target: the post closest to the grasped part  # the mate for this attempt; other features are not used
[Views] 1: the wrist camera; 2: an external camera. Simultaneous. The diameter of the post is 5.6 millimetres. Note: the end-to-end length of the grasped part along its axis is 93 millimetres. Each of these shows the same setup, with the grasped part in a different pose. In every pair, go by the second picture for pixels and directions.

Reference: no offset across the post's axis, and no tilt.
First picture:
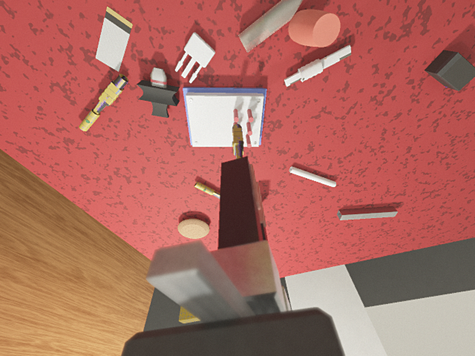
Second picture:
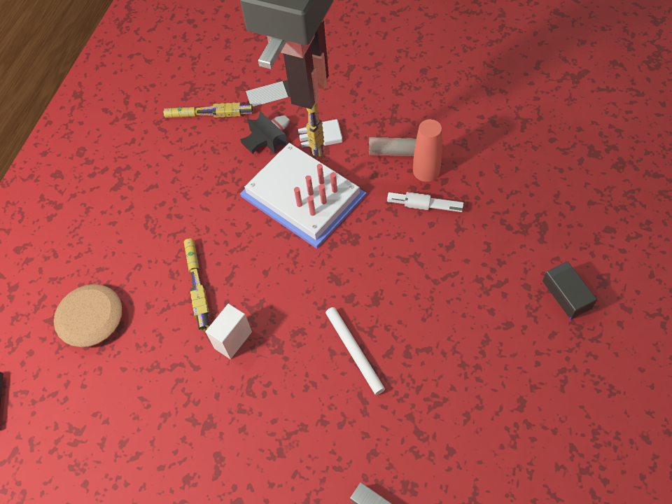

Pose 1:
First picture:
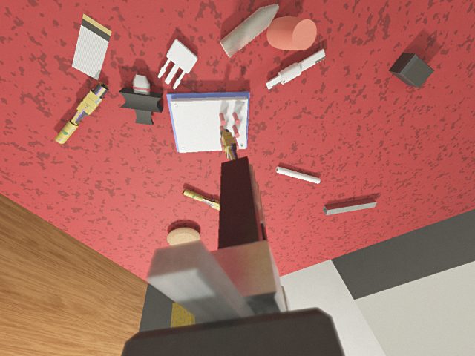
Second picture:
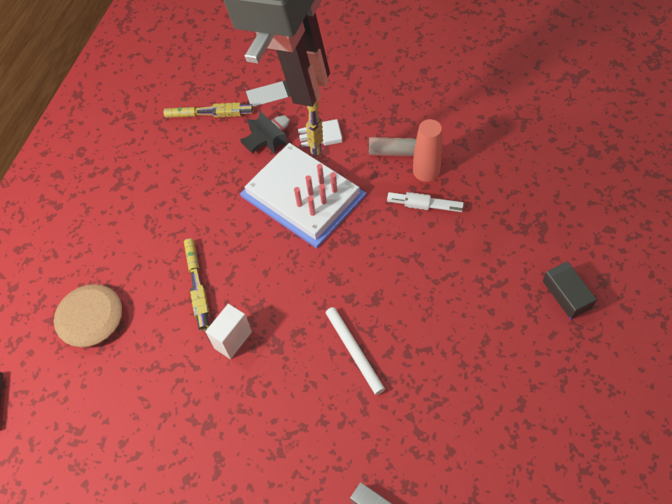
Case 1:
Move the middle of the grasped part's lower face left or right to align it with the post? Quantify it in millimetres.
1.3 mm right
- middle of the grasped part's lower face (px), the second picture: [316, 150]
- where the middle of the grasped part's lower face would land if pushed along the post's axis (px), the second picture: [318, 166]
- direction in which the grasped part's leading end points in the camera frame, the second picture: [0.02, 0.49, 0.87]
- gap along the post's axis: 24.2 mm
